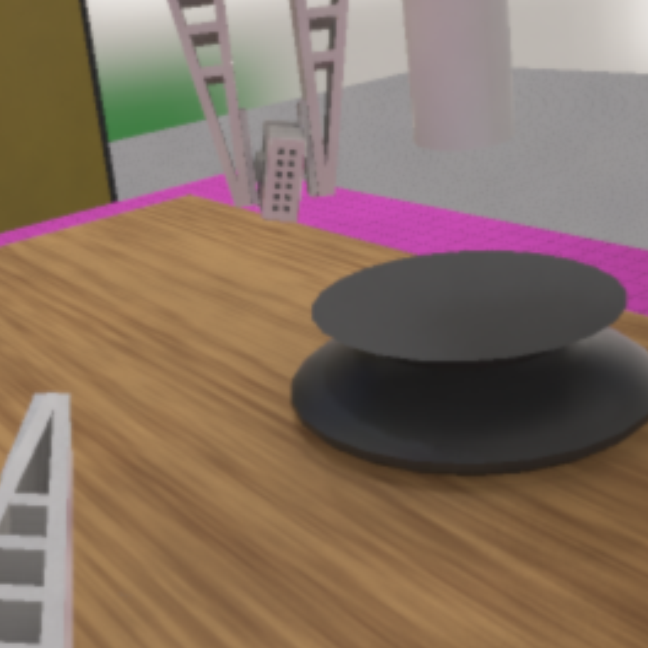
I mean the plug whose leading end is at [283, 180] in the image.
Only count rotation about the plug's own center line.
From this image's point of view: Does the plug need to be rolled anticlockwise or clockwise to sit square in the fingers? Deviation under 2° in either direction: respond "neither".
Anticlockwise
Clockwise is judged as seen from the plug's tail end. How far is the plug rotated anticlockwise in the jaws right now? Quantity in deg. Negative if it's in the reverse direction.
13
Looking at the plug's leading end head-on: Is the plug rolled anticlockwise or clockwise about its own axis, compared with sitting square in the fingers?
Clockwise
